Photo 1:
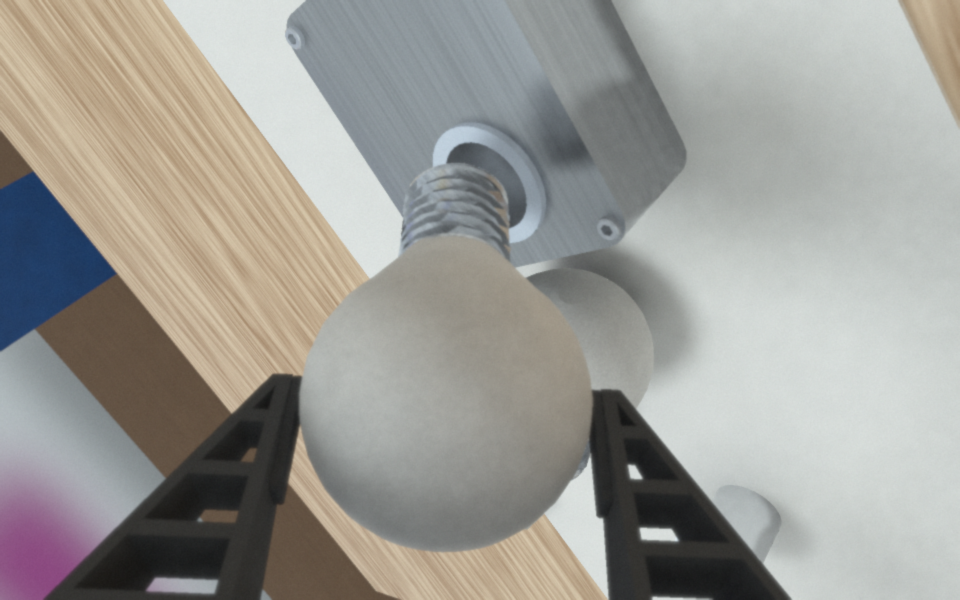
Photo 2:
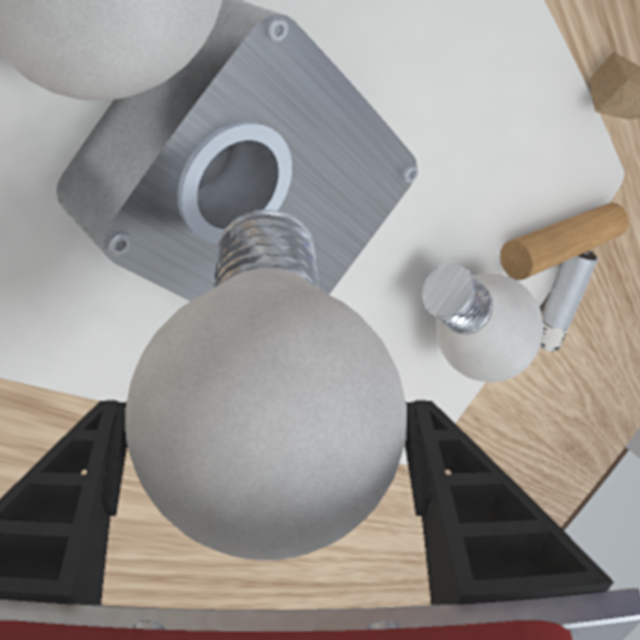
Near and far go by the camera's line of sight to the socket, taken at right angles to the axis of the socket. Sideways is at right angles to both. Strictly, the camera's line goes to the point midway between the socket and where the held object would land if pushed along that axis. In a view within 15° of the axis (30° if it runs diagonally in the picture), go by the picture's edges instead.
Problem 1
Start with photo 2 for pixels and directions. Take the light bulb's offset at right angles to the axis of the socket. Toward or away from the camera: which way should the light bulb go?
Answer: Toward the camera
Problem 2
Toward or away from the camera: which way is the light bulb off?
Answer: Away from the camera
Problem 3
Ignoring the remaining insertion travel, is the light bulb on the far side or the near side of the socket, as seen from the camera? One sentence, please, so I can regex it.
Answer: It is on the far side.
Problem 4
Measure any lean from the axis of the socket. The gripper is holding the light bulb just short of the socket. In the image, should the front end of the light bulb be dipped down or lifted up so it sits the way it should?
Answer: down
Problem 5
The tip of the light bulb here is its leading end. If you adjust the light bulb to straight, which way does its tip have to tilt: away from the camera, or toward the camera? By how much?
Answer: Toward the camera, 24 degrees
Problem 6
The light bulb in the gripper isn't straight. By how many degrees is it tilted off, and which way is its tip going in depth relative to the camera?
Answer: 24°, tip away from the camera
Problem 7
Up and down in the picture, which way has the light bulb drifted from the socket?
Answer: Down
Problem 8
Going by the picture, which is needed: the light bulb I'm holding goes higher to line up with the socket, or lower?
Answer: higher
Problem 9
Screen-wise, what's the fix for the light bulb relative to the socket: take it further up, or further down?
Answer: Take it further up on the screen.
